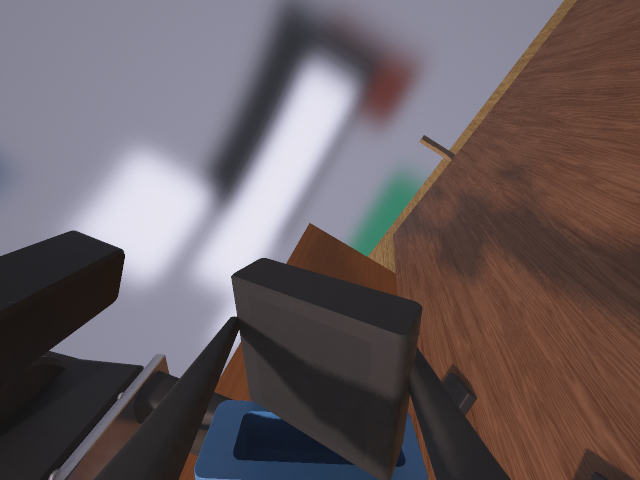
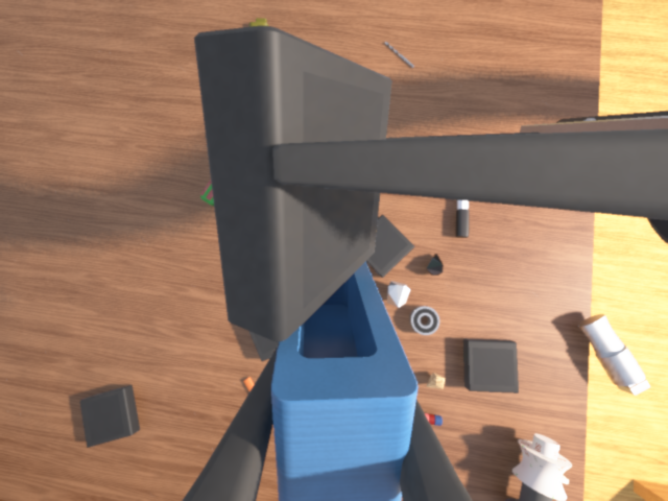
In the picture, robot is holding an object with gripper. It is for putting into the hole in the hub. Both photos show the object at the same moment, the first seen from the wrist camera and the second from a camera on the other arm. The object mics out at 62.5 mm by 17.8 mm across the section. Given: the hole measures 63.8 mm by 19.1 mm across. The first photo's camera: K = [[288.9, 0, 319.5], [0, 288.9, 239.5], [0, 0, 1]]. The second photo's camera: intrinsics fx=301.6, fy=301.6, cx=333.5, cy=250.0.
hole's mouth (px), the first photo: [319, 436]
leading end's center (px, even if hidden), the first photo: [320, 417]
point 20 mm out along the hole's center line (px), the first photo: [322, 399]
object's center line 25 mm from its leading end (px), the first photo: [319, 370]
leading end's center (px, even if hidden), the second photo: [317, 279]
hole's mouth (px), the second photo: [331, 292]
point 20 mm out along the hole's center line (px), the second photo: [332, 234]
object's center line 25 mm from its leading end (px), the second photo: [318, 203]
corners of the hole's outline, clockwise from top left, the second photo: [304, 256], [349, 256], [379, 356], [297, 358]
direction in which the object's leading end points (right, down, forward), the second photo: [-0.04, 0.92, 0.40]
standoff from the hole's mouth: 4.6 mm
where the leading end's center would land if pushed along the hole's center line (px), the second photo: [317, 292]
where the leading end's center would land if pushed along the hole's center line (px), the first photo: [319, 425]
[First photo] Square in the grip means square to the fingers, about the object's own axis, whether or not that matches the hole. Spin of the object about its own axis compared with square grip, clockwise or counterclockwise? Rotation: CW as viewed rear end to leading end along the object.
clockwise
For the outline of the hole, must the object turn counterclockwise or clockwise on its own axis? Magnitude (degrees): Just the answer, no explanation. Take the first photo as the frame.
counterclockwise, 30.8°
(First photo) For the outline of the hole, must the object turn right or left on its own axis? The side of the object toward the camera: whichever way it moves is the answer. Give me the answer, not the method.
right
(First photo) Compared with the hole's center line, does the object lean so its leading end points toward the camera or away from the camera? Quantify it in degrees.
away, 1.0°
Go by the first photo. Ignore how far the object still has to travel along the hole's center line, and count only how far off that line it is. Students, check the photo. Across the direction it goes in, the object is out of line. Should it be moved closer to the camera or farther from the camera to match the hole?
Closer
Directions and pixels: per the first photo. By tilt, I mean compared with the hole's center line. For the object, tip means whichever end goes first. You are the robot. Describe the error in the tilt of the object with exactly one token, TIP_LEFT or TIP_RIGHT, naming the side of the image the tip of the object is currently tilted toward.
TIP_RIGHT
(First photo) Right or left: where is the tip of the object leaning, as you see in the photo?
right
